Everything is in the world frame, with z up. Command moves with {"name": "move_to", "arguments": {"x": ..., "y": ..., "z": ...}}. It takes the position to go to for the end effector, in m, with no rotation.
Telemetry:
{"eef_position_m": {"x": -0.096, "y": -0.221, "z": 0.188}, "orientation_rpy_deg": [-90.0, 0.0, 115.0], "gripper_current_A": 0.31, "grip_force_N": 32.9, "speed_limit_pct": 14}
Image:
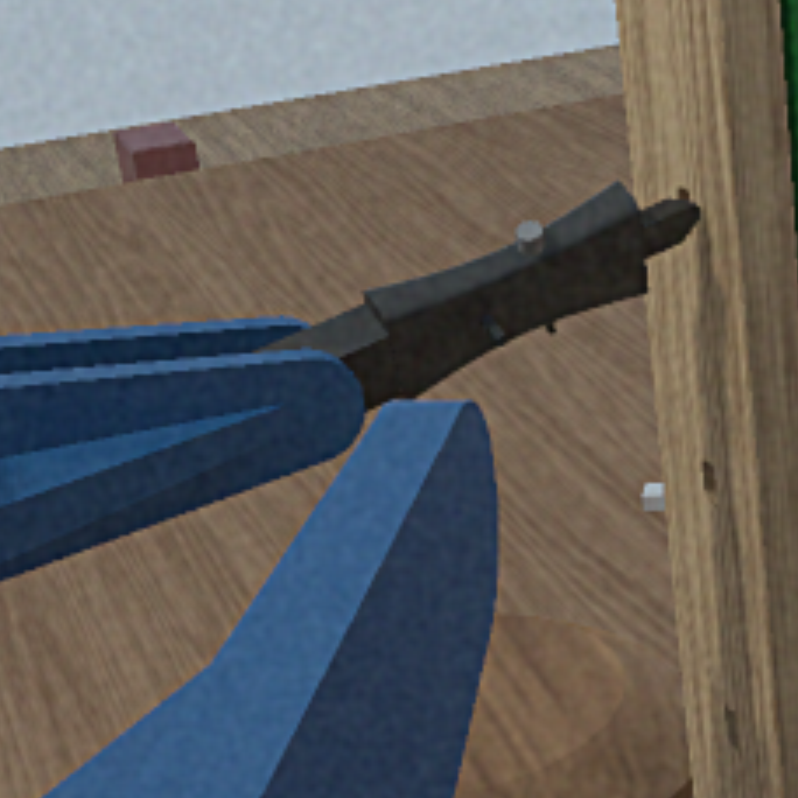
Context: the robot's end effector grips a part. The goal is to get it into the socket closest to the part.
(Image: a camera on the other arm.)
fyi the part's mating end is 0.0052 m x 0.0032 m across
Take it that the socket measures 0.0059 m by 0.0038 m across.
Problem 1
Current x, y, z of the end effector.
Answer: {"x": -0.096, "y": -0.221, "z": 0.188}
